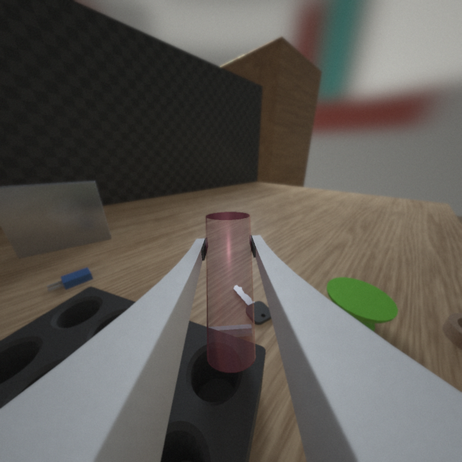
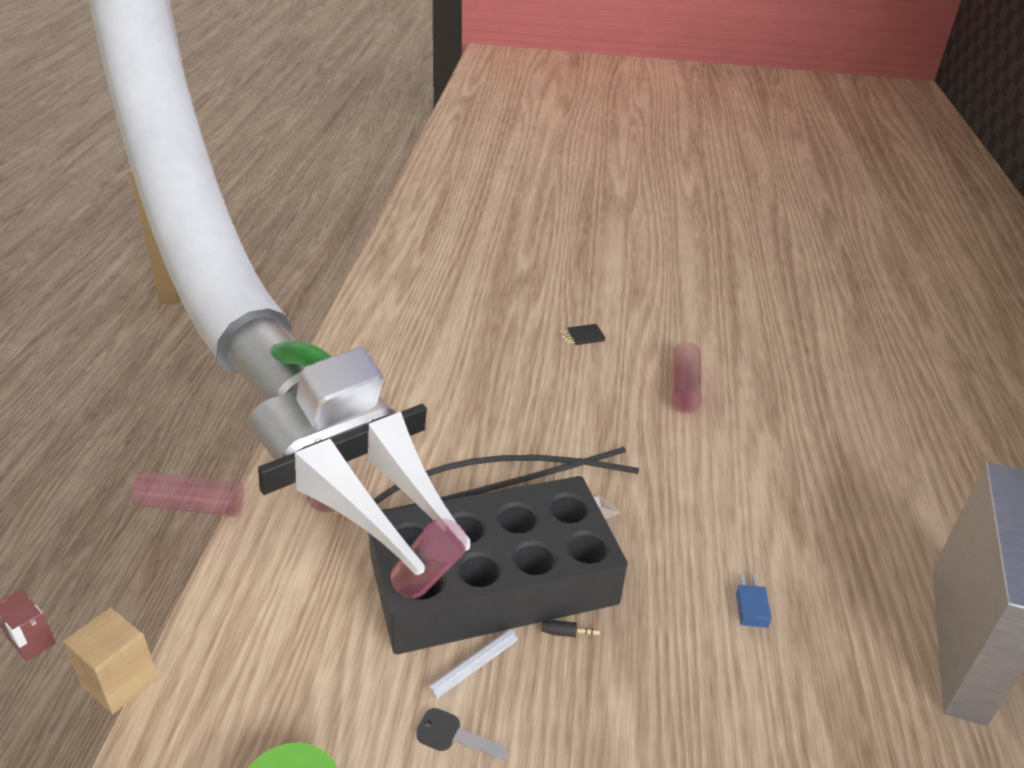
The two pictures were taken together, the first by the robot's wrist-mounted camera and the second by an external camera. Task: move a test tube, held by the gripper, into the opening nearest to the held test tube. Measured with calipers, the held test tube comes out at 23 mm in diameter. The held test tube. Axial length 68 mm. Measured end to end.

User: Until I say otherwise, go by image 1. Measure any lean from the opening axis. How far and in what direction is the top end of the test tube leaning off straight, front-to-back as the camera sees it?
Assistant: 29° away from the camera
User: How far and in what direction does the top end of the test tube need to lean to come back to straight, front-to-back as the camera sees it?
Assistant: 29° toward the camera
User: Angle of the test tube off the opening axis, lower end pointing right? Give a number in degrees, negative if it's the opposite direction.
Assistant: -1
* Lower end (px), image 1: x=231, y=357
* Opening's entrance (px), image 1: x=214, y=369
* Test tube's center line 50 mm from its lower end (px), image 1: x=228, y=252
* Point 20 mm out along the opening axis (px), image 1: x=212, y=342
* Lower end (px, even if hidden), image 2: x=410, y=578
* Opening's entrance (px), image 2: x=422, y=580
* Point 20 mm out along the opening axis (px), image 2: x=421, y=557
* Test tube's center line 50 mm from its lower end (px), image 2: x=434, y=551
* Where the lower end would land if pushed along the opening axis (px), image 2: x=410, y=588
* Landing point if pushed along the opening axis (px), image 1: x=231, y=368
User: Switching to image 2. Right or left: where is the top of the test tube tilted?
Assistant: right
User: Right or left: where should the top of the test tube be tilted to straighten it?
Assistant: left
